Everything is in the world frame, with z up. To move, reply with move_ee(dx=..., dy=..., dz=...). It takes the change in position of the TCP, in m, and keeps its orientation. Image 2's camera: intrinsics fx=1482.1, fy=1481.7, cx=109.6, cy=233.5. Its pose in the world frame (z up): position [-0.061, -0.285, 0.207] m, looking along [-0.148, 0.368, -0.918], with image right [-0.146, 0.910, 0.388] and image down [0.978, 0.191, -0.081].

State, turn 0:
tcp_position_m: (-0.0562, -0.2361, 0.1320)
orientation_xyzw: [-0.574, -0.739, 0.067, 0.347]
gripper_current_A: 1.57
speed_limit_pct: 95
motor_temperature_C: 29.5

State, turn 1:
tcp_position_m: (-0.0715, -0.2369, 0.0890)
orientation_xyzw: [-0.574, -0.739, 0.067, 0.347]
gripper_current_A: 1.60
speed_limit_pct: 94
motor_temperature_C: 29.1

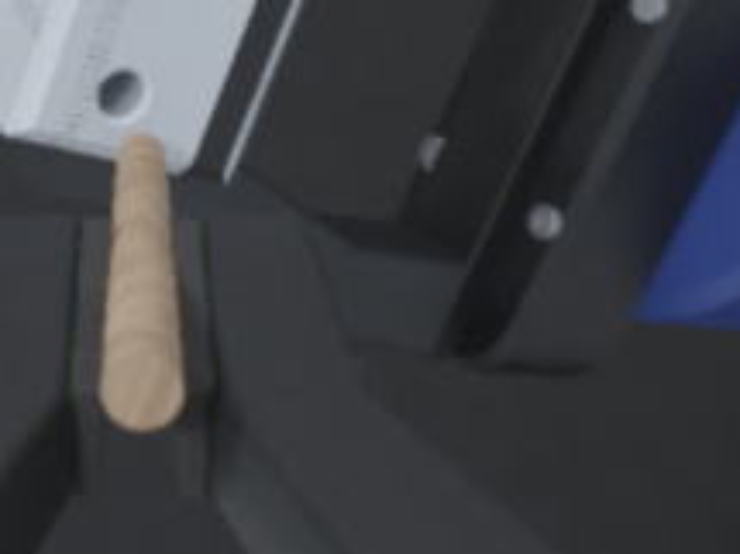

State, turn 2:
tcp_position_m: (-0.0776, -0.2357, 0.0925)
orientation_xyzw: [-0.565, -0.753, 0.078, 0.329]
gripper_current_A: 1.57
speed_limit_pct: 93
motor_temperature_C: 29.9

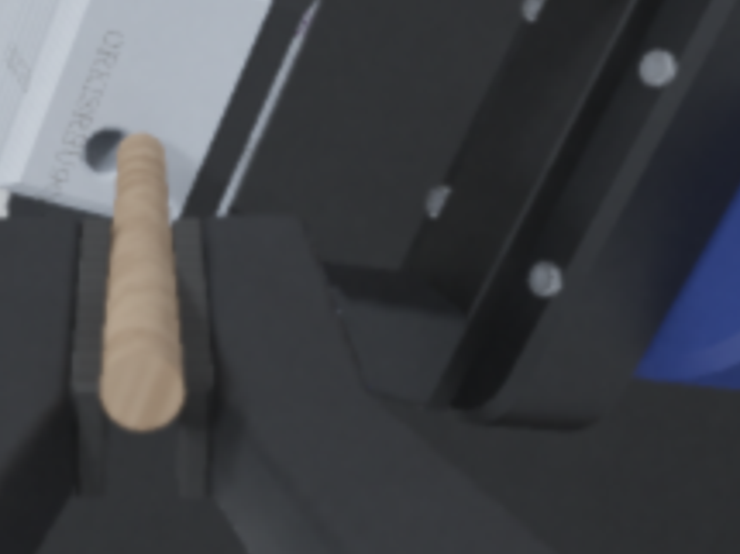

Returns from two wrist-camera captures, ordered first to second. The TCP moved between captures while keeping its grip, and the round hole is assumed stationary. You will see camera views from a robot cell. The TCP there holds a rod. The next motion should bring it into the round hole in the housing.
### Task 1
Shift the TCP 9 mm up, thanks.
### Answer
move_ee(dx=0.0000, dy=0.0000, dz=0.0090)
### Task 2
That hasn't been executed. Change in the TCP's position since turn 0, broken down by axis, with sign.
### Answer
(-0.0214, 0.0004, -0.0395)
